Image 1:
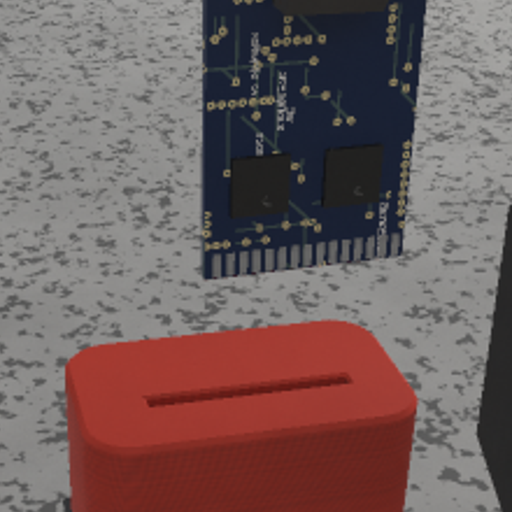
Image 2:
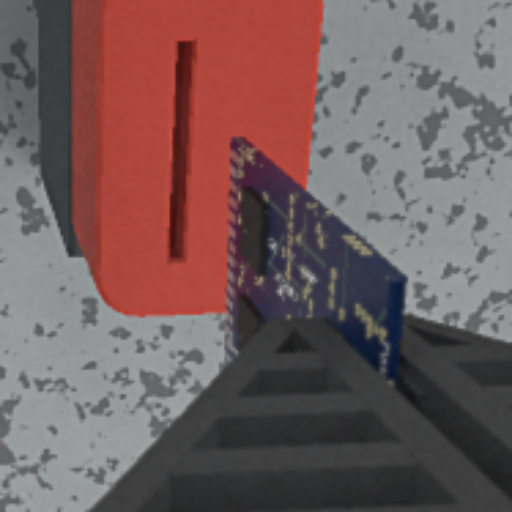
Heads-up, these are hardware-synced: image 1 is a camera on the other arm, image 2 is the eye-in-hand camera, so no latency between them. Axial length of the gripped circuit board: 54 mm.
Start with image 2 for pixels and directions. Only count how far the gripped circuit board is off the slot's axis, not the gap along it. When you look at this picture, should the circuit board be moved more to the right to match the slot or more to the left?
left
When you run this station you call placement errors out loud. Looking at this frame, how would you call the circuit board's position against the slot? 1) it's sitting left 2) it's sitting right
2
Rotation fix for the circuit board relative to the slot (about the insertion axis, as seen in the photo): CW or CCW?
CW
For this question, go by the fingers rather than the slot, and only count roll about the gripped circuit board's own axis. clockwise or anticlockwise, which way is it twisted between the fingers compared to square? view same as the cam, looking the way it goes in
anticlockwise
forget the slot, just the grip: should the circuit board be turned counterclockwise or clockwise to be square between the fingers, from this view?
clockwise
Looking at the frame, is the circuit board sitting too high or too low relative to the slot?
Too low
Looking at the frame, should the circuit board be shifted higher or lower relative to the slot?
Higher
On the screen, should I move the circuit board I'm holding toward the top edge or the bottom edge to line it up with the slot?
top
